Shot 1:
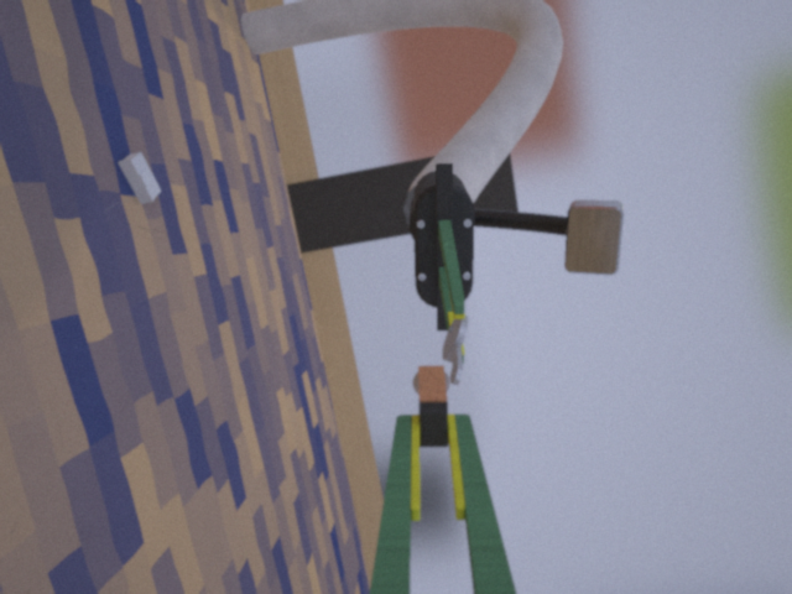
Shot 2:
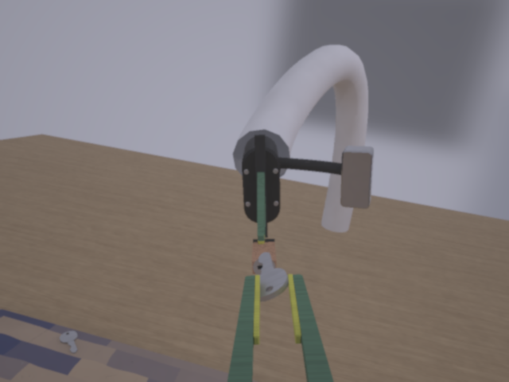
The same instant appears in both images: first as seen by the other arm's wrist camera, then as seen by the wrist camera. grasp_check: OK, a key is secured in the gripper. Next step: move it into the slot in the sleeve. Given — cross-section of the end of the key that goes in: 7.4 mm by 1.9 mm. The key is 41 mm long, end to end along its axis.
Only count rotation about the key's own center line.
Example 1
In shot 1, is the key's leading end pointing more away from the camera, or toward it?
toward
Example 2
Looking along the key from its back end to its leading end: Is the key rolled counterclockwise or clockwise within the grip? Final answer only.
counterclockwise
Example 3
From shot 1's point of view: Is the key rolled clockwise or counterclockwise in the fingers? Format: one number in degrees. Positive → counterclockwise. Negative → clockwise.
-23
